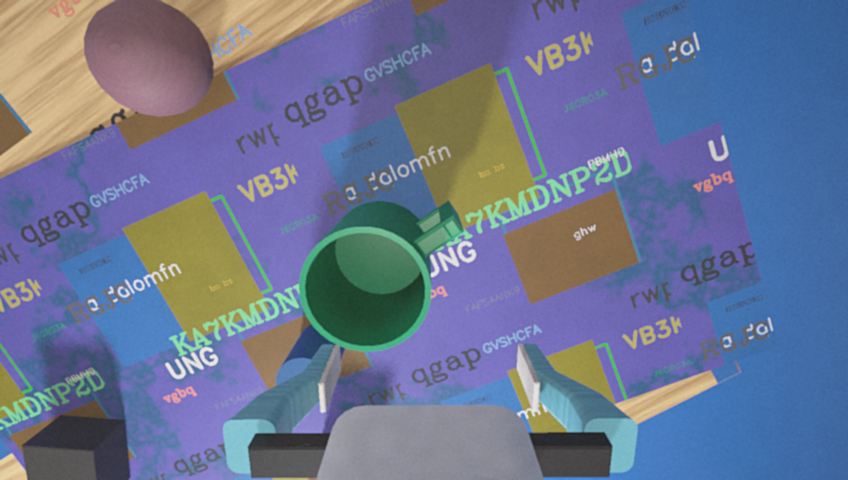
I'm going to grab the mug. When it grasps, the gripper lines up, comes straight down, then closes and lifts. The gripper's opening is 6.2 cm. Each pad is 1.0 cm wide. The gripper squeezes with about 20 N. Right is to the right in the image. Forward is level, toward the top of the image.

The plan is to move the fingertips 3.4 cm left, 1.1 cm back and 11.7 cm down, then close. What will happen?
A finger hits the mug on the way in.

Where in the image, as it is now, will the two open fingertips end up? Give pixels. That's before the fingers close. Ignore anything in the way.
(321, 277) and (422, 277)

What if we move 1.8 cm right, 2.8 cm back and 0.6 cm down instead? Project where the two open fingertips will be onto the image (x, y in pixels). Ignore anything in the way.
(393, 414) and (557, 414)

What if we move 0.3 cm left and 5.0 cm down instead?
(353, 303) and (488, 302)
